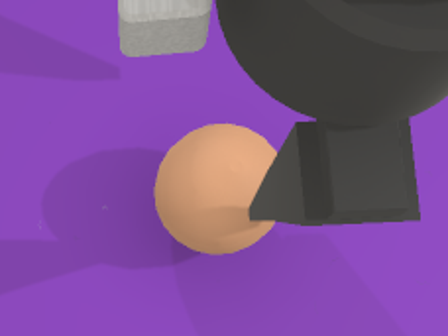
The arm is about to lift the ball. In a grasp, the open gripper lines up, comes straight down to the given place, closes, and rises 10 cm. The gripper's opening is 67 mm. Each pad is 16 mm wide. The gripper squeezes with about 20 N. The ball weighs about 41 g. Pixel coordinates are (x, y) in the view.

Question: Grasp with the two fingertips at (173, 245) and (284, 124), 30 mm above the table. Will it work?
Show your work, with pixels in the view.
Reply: Way in: clear.
The fingers overlap it by 20 mm from their tips.
Width at the pads: 49 mm
Once gripped, the pads press on it about 10° from head-on.
Weight: about 41 g
Center of mass: (219, 189), 2 mm horizontally from the middle of where it's gripped
The pads can hold that.
Answer: Yes.
